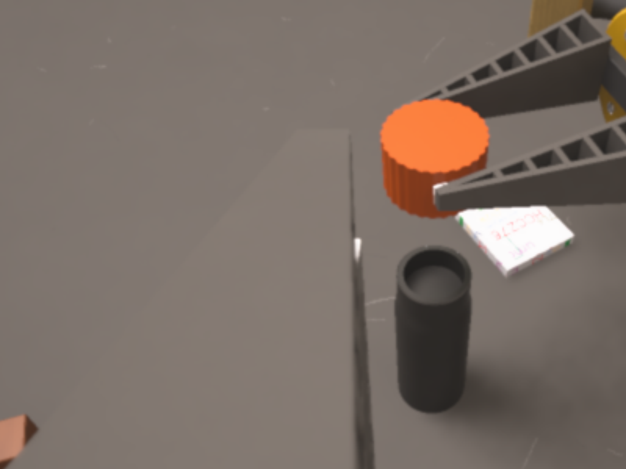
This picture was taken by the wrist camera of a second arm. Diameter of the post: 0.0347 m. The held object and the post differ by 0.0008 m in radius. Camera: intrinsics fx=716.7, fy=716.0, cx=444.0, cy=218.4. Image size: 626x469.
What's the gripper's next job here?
Shift the held object 0.8 mm right. Then slide it straight on.
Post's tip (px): (434, 273)
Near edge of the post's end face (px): (433, 303)
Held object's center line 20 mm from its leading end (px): (434, 143)
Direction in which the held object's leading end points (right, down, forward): [-0.02, 0.66, 0.75]
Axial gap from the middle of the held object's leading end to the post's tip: 60.4 mm
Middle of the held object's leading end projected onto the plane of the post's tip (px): (432, 273)
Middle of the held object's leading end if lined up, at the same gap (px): (436, 180)
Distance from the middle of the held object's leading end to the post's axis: 0.8 mm
